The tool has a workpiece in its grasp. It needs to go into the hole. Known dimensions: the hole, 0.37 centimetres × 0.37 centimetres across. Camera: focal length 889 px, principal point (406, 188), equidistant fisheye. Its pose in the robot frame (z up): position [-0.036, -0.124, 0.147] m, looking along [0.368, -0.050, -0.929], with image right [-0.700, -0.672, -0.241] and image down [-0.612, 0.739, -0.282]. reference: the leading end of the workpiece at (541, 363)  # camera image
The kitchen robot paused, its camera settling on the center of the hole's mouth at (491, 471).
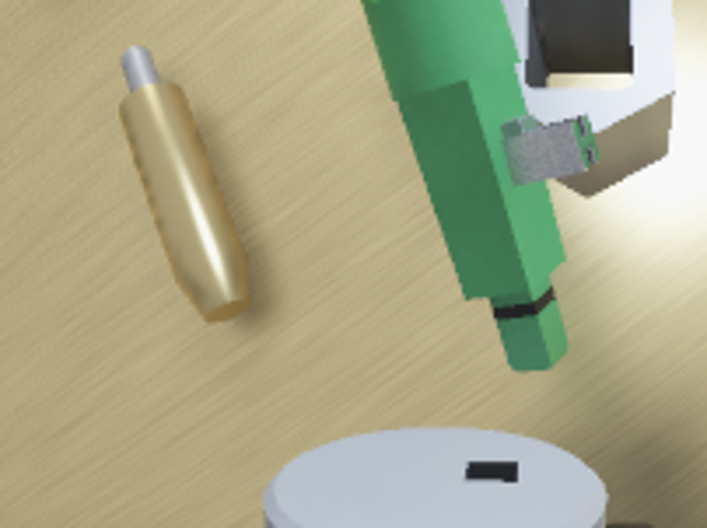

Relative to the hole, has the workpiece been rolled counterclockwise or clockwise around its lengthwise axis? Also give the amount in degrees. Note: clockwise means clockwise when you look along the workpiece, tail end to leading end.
Can't tell exactly from this view: probably between 47° clockwise and 12° clockwise. I'd look again from closer, or from another side.
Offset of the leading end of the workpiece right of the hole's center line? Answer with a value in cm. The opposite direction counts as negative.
+0.37
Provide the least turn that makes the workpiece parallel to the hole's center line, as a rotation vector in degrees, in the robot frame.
[8, 0, -14]
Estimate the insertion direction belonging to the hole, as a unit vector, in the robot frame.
[-0.59, 0.72, -0.35]
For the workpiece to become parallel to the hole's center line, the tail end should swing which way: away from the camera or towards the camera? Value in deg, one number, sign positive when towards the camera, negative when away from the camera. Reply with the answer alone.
-4
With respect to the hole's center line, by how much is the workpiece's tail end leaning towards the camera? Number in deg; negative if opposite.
+4
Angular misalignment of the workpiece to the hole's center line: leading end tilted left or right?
Right
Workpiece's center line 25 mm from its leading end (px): (444, 40)
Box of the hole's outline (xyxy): [466, 462, 515, 480]
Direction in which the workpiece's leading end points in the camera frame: [0.30, 0.95, 0.11]
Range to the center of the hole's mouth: 7.1 cm
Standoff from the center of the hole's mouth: 0.90 cm
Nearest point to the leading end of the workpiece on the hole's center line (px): (492, 362)
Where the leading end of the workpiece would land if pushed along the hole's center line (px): (539, 472)
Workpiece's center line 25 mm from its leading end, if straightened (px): (540, 27)
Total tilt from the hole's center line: 17°
